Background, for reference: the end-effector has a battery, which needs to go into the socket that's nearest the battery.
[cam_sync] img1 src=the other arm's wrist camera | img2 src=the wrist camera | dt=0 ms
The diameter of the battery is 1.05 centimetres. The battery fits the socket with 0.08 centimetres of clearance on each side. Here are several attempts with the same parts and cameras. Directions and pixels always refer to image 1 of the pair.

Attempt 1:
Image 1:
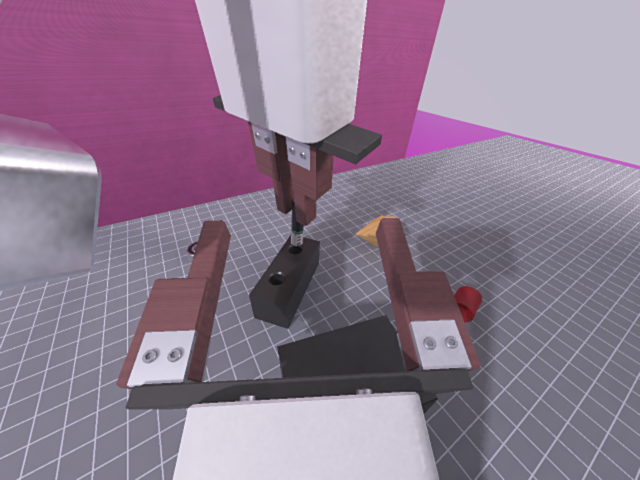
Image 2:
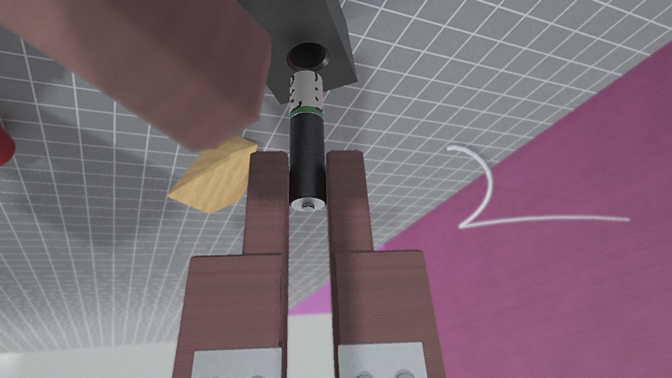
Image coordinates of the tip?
(296, 242)
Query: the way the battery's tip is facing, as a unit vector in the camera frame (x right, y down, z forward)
[-0.11, 0.74, 0.67]

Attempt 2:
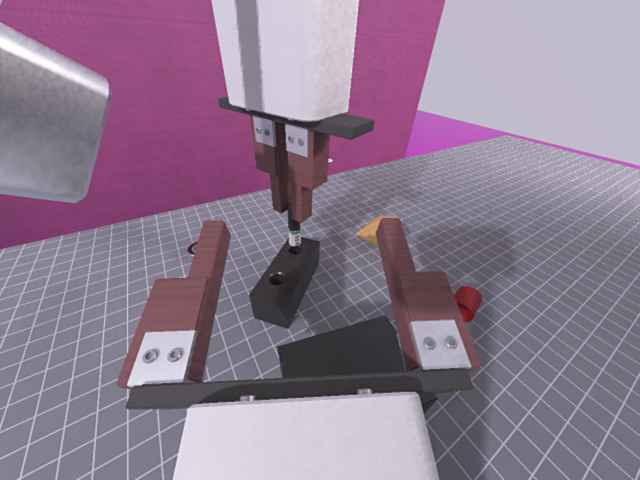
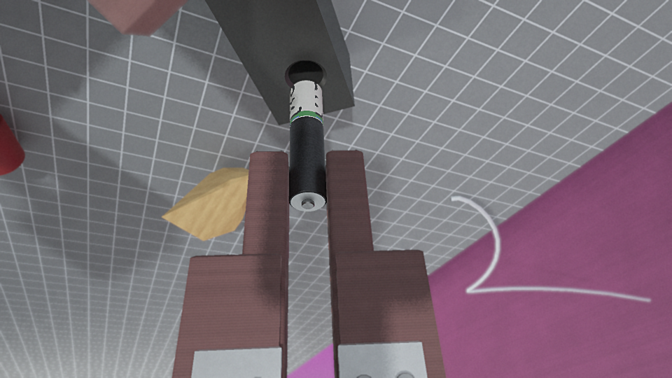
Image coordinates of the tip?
(294, 242)
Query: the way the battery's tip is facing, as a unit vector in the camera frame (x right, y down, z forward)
[-0.04, 0.78, 0.63]

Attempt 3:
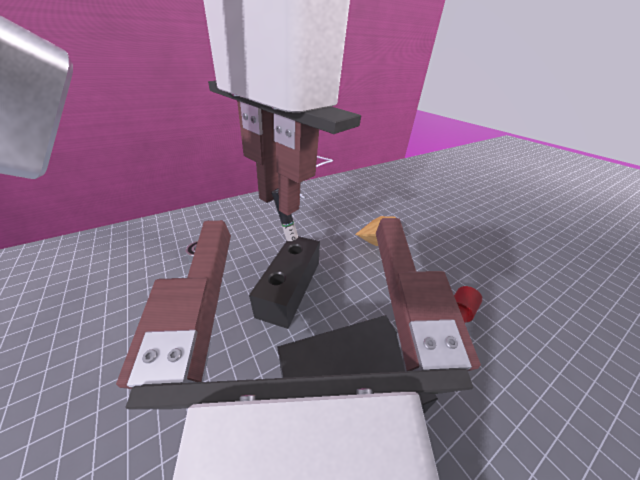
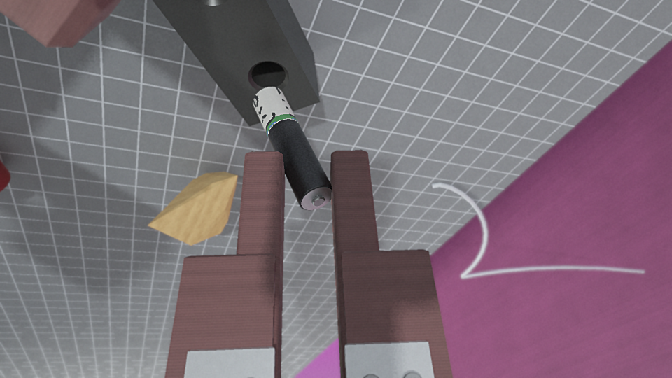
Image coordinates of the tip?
(292, 238)
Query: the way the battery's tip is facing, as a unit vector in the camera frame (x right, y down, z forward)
[0.21, 0.85, 0.49]
